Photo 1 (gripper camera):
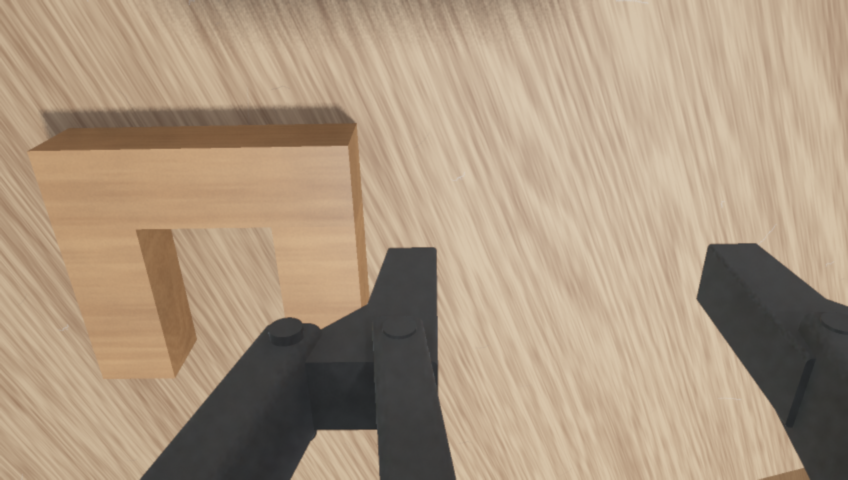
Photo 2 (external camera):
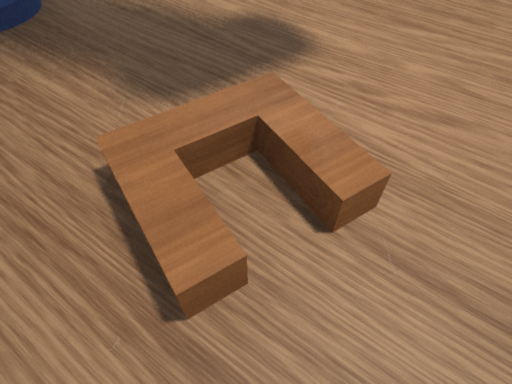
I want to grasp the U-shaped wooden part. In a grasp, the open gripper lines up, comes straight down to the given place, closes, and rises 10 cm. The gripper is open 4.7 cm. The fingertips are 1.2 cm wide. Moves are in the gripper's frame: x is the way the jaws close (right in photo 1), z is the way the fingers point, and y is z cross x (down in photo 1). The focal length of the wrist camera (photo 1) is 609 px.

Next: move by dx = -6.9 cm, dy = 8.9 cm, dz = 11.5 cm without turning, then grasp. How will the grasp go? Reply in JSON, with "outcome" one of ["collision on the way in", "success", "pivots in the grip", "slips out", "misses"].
{"outcome": "success"}

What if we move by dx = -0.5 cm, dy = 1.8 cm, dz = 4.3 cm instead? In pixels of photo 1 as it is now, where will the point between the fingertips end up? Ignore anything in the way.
(507, 250)
